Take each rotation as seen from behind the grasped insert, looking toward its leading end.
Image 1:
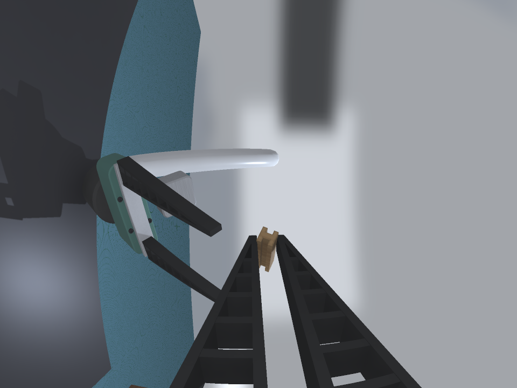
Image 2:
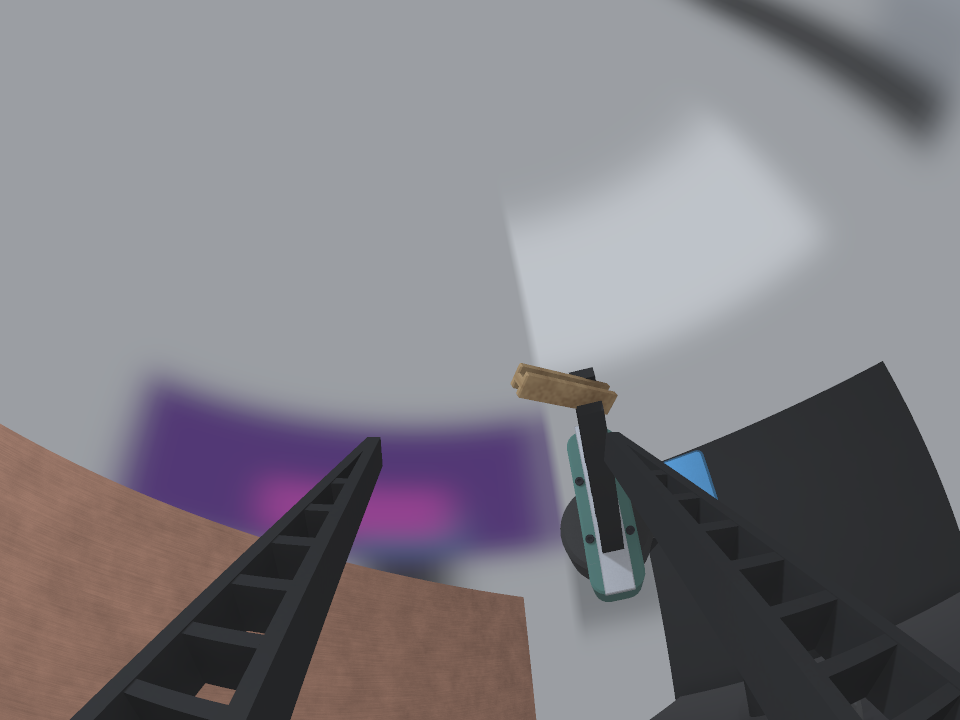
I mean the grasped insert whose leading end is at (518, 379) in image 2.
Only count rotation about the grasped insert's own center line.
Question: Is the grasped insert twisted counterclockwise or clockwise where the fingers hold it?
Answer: Clockwise
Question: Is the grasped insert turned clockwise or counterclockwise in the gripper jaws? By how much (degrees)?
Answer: Clockwise, 25°
